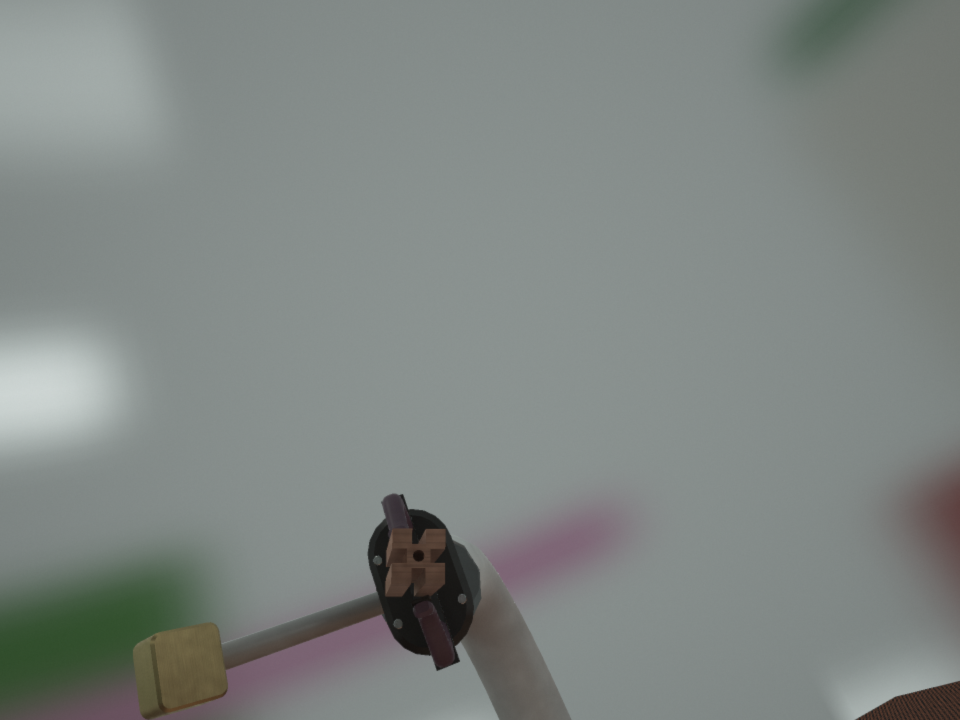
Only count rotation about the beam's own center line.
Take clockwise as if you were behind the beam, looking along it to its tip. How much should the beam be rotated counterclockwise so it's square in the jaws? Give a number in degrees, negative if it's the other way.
-20.0
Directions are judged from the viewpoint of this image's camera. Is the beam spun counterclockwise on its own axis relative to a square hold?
no
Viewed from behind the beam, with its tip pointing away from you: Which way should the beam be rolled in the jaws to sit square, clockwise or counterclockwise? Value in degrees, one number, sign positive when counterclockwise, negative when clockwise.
-20.0
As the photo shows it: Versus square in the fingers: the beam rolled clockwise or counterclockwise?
clockwise
